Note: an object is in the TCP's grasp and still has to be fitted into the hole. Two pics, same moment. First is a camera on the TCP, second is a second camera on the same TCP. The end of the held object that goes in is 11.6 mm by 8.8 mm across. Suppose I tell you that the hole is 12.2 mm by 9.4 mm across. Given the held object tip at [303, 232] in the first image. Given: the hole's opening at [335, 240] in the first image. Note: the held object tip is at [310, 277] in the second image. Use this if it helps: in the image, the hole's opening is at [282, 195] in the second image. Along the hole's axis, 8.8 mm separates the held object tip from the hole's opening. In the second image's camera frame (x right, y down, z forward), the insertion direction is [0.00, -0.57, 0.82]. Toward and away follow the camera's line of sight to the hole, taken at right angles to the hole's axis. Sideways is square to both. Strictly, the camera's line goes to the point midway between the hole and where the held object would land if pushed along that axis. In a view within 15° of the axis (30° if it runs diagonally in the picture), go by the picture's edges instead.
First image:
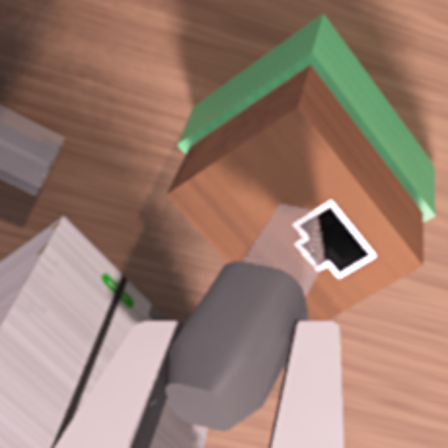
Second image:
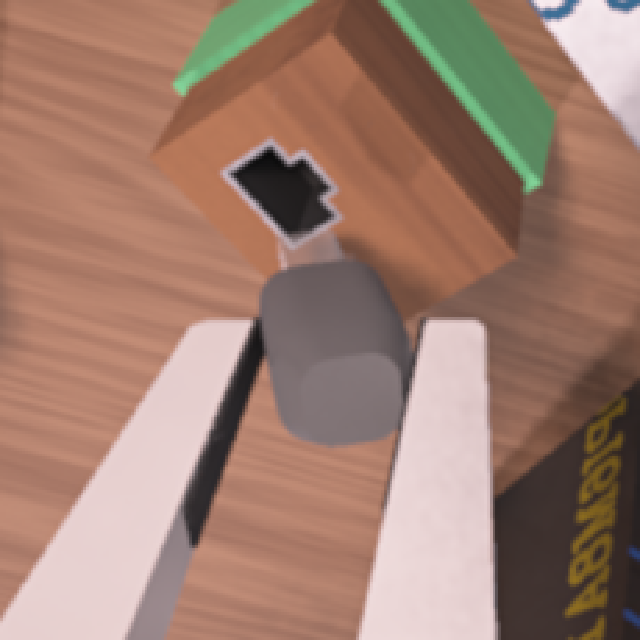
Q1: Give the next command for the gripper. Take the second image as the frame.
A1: Tilt the object's rear end 11° left and 19° to the far side, pivoting on its tip. Turn it 34° counterclockwise, as seen from its rear end. Shift the object 7 mm left and 4 mm to the near side. Then slide it straight in.
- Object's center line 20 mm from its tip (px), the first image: [253, 316]
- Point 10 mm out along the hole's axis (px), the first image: [330, 269]
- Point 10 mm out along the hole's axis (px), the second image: [266, 236]
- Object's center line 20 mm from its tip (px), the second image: [330, 334]
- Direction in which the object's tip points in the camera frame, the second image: [-0.30, -0.35, 0.89]
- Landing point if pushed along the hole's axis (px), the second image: [322, 239]
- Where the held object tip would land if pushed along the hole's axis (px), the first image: [308, 208]

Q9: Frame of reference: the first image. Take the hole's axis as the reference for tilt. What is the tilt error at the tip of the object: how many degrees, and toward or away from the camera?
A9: 17° toward the camera

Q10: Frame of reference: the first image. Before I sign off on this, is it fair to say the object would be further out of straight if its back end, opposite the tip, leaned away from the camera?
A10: Yes
